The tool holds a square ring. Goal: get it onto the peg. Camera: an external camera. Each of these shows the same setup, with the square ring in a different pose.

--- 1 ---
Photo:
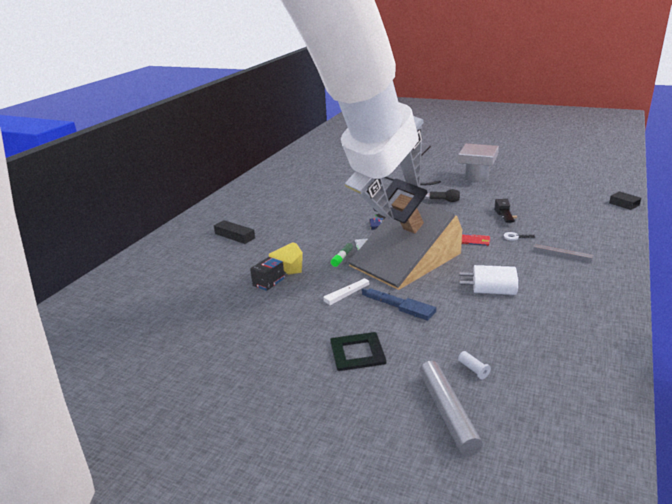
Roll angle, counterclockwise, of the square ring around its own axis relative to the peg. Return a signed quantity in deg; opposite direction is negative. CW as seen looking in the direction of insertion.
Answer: 0
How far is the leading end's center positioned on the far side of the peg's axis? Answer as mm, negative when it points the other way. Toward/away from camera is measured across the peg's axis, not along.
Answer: -4.3
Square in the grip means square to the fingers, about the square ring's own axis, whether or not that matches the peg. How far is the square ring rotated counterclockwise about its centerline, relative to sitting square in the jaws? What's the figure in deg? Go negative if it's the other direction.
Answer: 0
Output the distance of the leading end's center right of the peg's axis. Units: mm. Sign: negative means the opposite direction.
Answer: -1.4
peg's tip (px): (401, 201)

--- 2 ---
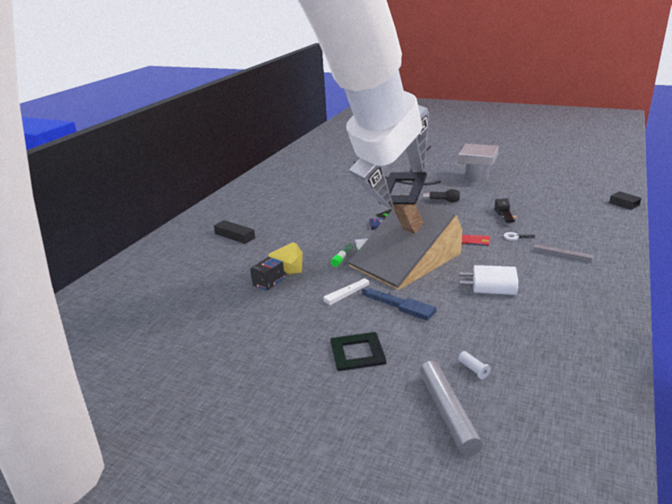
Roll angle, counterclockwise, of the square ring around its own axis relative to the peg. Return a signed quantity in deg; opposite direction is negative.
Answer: 19
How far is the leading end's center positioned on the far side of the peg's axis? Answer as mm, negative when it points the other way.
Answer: 14.1
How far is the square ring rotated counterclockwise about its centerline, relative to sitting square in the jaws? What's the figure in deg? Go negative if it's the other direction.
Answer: 20
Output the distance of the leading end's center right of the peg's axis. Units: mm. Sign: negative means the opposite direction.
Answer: 7.5
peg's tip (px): (401, 201)

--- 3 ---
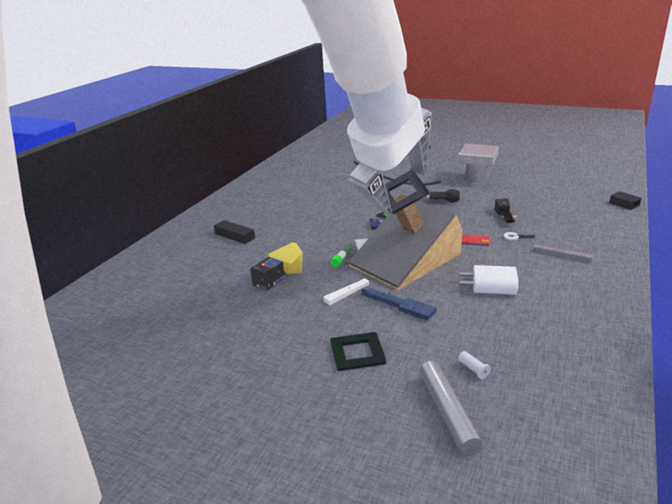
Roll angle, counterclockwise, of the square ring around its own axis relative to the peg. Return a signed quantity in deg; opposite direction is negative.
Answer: -29
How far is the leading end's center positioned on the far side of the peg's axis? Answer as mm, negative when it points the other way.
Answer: -3.2
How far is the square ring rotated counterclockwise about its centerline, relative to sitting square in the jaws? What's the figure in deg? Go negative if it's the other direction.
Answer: -29
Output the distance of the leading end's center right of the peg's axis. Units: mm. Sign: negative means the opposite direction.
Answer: 5.8
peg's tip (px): (401, 201)

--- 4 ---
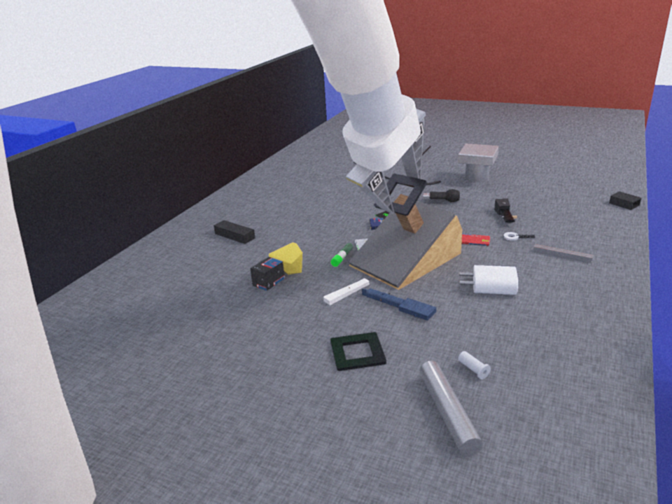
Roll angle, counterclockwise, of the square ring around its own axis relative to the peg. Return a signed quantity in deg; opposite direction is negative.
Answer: 5
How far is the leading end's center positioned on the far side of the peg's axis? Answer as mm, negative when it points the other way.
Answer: -4.0
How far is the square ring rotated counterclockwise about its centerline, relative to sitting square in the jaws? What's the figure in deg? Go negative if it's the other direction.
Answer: 5
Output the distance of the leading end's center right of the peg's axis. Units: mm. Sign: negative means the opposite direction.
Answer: 2.2
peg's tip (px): (401, 201)

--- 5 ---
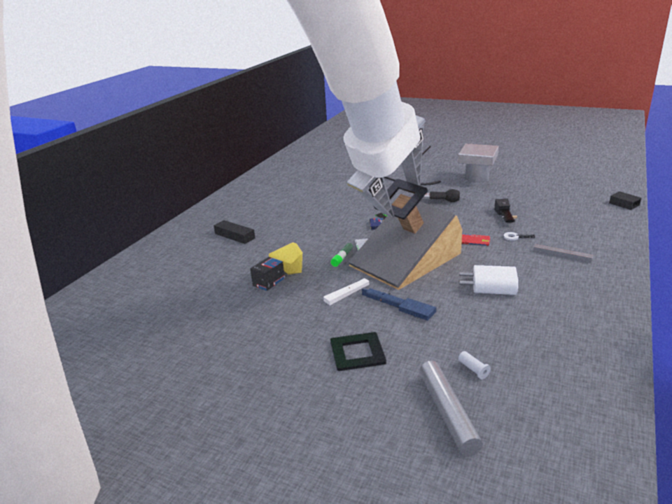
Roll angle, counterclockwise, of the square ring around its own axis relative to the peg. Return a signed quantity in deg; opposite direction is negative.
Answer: 0
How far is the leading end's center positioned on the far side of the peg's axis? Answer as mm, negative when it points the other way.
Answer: 0.0
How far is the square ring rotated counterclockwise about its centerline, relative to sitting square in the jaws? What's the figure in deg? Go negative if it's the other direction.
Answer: 0
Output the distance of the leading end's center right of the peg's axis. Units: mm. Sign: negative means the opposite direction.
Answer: 0.0
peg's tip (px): (401, 201)

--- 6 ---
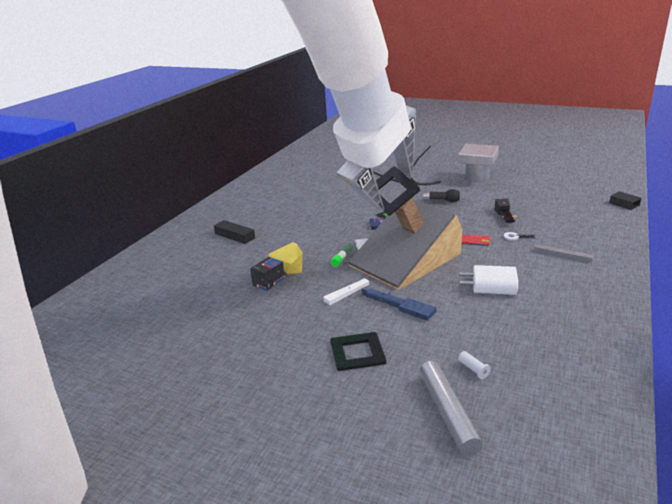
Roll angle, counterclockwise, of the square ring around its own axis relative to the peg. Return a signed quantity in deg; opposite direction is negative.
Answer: -15
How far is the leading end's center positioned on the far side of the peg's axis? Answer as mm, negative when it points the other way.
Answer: 5.8
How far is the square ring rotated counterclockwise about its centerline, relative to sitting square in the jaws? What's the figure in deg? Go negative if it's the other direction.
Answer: -15
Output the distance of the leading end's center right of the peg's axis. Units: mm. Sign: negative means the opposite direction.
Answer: -5.3
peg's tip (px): (401, 201)

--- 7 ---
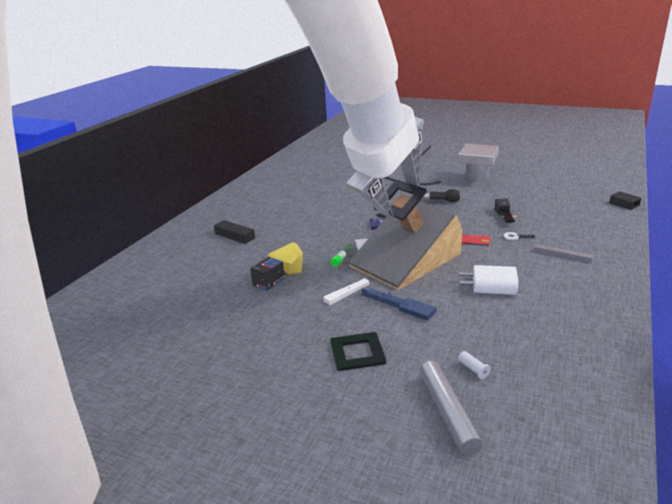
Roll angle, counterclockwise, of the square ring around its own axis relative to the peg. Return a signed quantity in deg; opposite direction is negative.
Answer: 0
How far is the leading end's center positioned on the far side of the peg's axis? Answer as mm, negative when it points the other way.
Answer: 2.3
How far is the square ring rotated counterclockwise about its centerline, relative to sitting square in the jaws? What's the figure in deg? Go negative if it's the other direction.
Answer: 0
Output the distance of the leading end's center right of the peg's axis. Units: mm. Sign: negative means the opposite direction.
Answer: -1.1
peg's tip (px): (401, 201)

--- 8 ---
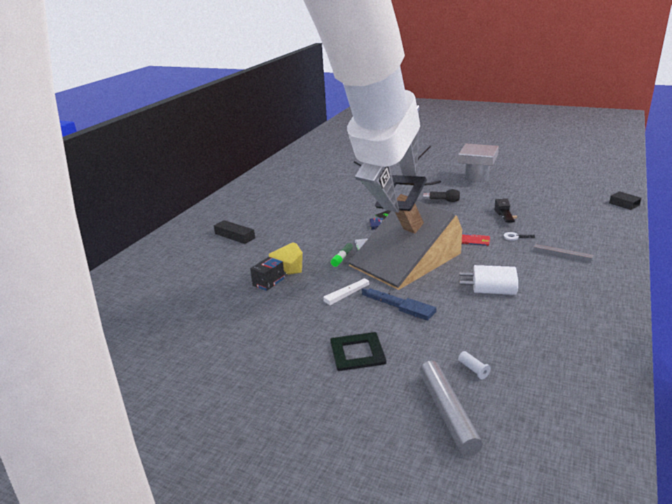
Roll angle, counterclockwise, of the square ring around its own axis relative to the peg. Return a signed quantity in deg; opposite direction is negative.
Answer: 12
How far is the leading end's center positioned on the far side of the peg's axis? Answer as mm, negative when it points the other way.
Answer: -5.3
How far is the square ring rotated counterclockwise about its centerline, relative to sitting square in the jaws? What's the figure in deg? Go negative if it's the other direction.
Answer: 0
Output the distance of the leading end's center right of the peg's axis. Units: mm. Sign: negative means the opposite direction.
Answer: 3.3
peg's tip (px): (401, 201)
